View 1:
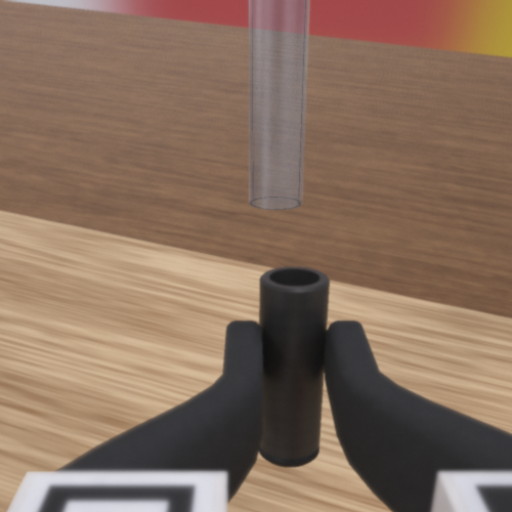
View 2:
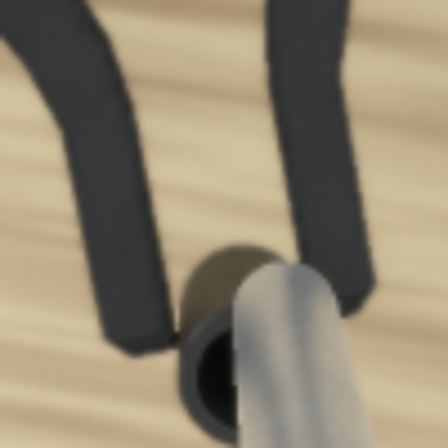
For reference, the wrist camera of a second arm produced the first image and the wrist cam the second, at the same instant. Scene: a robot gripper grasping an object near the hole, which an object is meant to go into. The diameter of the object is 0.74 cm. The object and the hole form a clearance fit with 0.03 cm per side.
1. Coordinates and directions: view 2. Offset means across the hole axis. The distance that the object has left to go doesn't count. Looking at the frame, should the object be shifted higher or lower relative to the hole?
Lower

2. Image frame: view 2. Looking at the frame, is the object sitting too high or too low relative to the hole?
Too high

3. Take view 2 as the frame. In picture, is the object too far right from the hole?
Yes

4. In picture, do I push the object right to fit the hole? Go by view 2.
No

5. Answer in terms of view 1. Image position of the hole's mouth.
(294,277)

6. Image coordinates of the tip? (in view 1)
(275,203)

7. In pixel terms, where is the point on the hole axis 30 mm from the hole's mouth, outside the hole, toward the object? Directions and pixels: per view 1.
(301,66)

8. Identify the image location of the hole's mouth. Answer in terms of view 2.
(249,377)

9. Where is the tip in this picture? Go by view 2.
(285,314)

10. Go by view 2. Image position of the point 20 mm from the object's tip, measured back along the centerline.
(293,365)

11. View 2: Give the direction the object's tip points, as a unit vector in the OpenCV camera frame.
[0.02, -0.33, 0.94]

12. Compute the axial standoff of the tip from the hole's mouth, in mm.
13.2

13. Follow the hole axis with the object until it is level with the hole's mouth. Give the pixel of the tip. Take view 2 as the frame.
(280,286)

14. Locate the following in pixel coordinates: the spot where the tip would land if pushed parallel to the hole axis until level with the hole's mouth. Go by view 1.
(273,291)
